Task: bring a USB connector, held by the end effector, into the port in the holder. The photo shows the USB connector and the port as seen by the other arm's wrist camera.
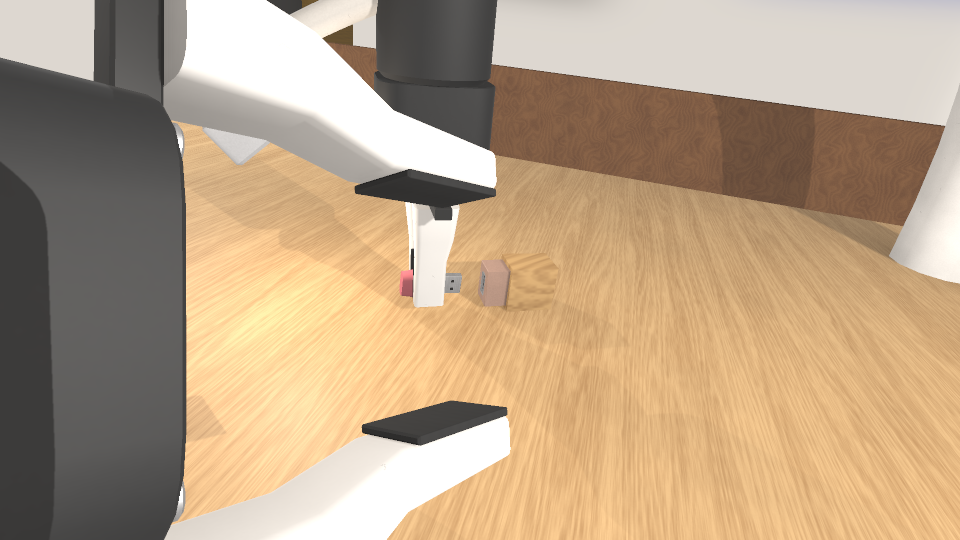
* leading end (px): [460, 283]
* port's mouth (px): [482, 283]
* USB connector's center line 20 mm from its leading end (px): [428, 283]
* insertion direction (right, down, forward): [0.96, -0.02, 0.28]
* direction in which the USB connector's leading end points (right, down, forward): [0.95, 0.01, 0.32]
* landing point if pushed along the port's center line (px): [481, 282]
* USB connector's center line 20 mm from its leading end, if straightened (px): [428, 284]
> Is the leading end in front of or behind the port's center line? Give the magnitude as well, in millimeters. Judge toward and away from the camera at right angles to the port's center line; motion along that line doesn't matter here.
Can't tell exactly from this view: somewhere between 2.0 mm behind and 12.0 mm behind. A closer look or another angle would help.
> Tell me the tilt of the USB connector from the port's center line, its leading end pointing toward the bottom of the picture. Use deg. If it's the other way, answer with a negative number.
1.4
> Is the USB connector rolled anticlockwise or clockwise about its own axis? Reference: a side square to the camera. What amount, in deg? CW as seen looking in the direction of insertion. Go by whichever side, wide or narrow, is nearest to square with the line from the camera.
29.8 degrees clockwise
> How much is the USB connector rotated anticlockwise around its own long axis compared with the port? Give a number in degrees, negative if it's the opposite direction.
-1.0
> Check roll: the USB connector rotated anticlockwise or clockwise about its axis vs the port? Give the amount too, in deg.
1.0 degrees clockwise
